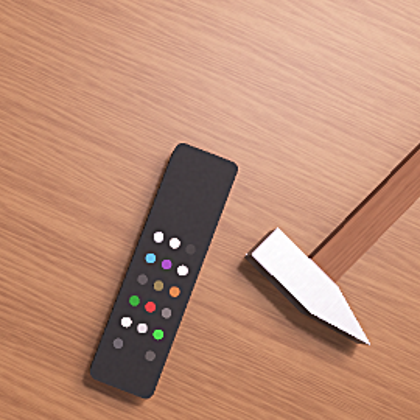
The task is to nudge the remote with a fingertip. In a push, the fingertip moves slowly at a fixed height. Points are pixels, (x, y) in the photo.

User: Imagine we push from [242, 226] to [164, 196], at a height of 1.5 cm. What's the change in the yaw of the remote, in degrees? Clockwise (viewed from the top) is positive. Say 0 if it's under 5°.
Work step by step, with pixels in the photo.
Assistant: In the photo, it goes mostly left.
The center of mass is at [163, 270].
The push's line passes above the center of mass.
Pushing left, above the center of mass, turns it counterclockwise.
Answer: -27
